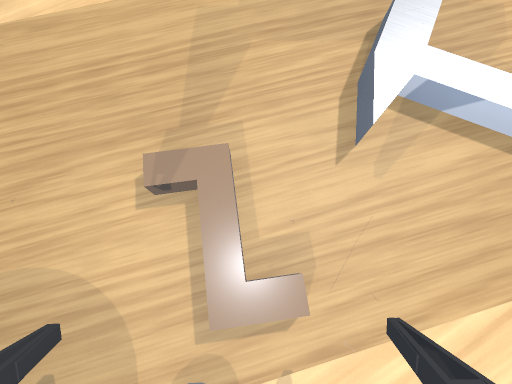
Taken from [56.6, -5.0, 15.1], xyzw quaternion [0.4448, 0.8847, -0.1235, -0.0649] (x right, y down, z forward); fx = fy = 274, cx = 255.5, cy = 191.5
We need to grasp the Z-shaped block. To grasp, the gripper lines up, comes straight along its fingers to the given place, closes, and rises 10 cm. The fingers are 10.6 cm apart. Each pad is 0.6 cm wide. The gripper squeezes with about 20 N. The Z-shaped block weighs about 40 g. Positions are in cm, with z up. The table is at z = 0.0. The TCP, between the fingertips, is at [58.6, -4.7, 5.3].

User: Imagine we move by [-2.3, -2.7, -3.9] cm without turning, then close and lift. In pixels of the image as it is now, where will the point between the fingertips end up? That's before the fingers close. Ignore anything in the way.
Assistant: [218, 235]

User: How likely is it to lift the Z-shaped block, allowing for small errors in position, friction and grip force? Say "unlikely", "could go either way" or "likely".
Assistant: could go either way
